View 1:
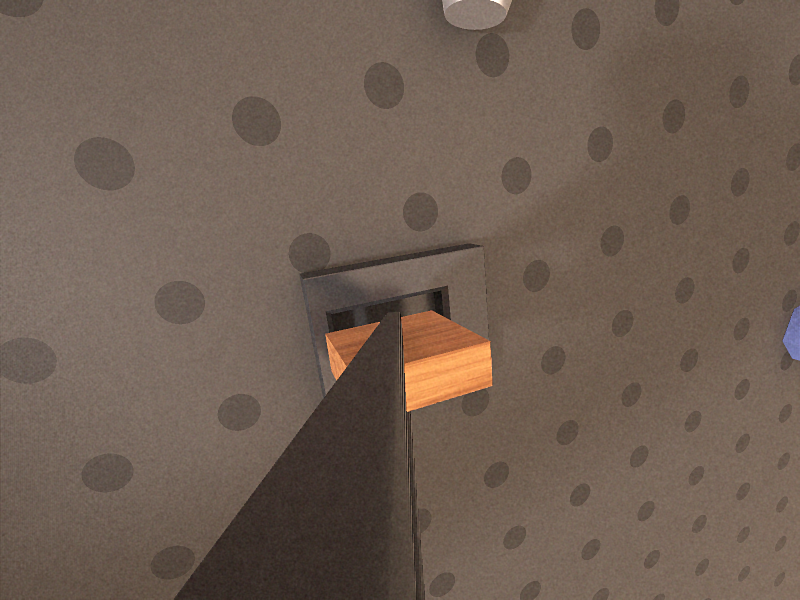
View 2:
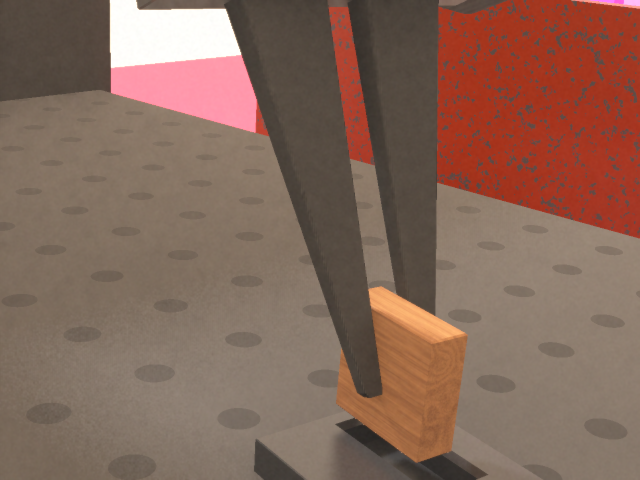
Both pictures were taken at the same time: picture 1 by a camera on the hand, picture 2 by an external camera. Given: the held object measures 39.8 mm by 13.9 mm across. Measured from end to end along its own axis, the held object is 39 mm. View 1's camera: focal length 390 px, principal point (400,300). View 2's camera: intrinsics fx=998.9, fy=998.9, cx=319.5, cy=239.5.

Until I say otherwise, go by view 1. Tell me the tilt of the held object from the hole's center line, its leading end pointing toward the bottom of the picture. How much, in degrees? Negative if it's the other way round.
1
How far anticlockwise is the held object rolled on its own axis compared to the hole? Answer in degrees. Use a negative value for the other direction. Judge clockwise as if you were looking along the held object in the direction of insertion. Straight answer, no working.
-1
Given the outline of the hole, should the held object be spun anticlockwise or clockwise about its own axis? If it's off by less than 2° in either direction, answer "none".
none
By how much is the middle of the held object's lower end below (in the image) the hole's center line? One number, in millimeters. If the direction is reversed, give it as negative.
3.2
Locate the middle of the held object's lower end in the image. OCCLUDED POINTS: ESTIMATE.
(382,339)
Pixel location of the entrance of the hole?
(393,325)
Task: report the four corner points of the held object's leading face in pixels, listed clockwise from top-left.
(326,334), (429,311), (432,343), (332,369)
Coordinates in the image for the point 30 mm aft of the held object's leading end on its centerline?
(415,369)
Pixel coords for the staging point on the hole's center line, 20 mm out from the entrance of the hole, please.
(413,342)
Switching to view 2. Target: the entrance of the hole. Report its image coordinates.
(408,448)
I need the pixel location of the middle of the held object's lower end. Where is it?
(391,427)
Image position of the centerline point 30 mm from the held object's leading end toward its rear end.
(401,340)
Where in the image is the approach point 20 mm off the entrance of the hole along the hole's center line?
(414,390)
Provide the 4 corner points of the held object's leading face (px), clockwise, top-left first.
(338,405), (369,396), (448,452), (416,463)
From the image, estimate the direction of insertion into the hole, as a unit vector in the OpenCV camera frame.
[-0.06, 0.94, 0.32]
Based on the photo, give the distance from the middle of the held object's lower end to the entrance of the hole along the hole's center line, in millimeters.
4.9 mm
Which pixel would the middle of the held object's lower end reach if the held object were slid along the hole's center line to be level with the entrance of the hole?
(390,441)
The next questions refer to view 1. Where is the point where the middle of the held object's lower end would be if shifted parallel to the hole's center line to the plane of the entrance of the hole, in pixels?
(378,335)
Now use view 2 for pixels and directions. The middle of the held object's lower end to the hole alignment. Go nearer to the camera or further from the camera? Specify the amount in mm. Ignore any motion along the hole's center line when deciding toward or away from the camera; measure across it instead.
nearer, 2.7 mm
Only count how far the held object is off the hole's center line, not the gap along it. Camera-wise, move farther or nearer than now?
Nearer
